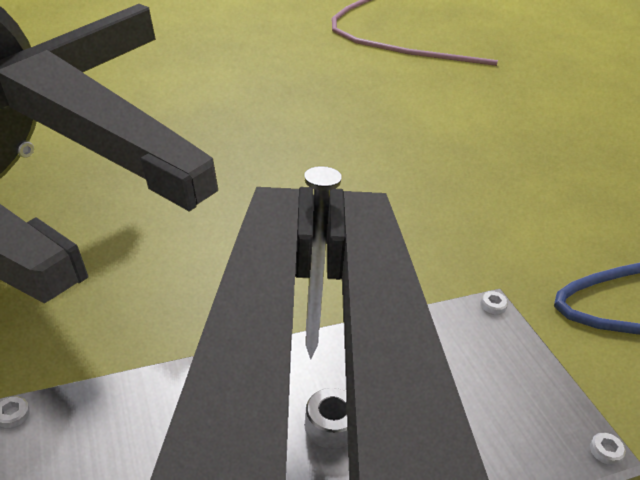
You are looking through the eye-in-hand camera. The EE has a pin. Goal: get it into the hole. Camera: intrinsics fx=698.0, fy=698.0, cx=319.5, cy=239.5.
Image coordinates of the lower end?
[310, 359]
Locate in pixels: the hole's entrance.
[333, 408]
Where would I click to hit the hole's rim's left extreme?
[319, 406]
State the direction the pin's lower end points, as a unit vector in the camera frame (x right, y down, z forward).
[-0.06, 0.82, 0.56]
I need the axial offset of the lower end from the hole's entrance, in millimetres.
1.3
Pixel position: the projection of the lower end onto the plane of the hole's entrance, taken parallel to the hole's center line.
[310, 364]
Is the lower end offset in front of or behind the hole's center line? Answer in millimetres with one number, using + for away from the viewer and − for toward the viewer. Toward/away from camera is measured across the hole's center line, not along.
9.8
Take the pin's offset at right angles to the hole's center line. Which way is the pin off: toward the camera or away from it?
Away from the camera, 9.8 mm.
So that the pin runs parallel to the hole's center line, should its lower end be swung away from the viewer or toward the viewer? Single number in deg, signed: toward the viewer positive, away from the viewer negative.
-4
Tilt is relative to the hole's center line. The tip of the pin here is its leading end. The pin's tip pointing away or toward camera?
toward
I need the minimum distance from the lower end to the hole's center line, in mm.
11.0
